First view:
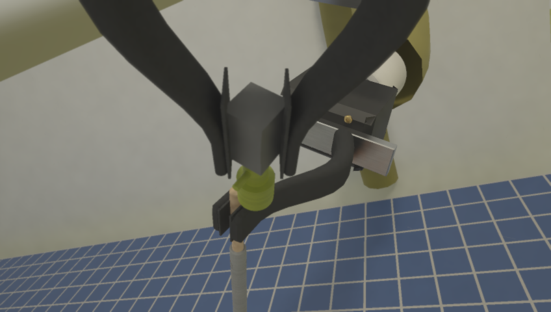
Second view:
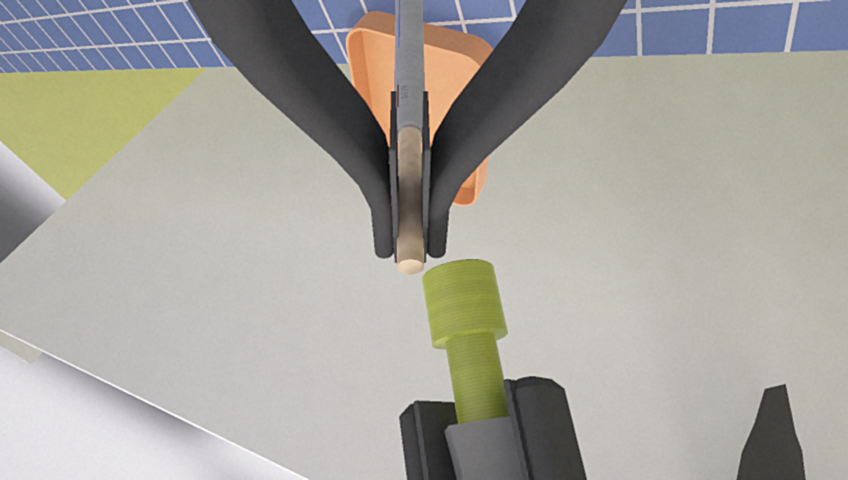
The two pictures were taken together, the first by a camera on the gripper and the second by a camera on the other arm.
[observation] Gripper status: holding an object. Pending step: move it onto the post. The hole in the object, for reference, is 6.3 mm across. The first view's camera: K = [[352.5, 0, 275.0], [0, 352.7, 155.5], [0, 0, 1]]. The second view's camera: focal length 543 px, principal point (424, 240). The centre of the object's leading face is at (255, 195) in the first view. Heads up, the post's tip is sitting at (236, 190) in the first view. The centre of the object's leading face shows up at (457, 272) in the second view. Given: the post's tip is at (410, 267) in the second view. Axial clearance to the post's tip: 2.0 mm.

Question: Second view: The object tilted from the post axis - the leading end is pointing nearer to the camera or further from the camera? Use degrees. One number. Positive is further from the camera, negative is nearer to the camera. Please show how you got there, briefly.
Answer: If it were straight, the object would be seen about 58° from end-on
It's seen about 71° from end-on
Its tail end leans 71 - 58 = 13° further from the camera, so its leading end points nearer to the camera
=> -13

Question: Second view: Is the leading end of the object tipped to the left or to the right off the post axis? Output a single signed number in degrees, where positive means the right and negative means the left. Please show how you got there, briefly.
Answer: Leading end at (457, 272)
30 mm back along its center line: (485, 420)
If it were straight, that would be at (466, 414)
The difference has a component of 20.2 px to the right
At about 5.44 px/mm, that's 20.2 / 5.44 = 3.7 mm
Its tail end leans asin(3.7 / 30) = 7° that way, so its leading end points to the left
=> -7

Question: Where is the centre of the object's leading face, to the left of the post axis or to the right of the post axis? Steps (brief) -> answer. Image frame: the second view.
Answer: Leading end at (457, 272), post at (410, 267)
Gap along the axis ≈ 2.0 mm
Pushed straight on, it lands at (457, 264)
Its miss has a component of 46.6 px to the right
Scale that way ≈ 4.68 px/mm
Offset = 46.6 / 4.68 = 10.0 mm
=> right

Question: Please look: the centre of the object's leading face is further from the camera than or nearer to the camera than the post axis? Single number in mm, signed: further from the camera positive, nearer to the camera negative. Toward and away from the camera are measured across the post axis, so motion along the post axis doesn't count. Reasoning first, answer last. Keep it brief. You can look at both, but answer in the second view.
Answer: The second view: leading end at (457, 272), post at (410, 267)
The first view: leading end at (255, 195), post at (236, 190)
Let g be the gap along the axis, d the offset away from the second view's camera, and s the offset to the right in the second view
s ≈ 10.0 mm
In the second view it looks 1.2 mm out along the axis: 0.84 g + 0.54 d - 0.03 s = 1.2
In the first view it looks -2.4 mm out along the axis: 0.72 g - 0.56 d - 0.4 s = -2.4
Solving: g = 2.0 mm, d = -0.3 mm
=> -0.3
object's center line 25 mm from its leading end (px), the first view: (255, 160)
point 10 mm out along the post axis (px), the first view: (235, 173)
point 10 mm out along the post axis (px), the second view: (410, 308)
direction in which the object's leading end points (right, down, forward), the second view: [-0.15, -0.91, 0.39]
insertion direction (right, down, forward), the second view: [-0.02, -0.81, 0.58]
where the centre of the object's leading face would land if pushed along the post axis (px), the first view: (255, 198)
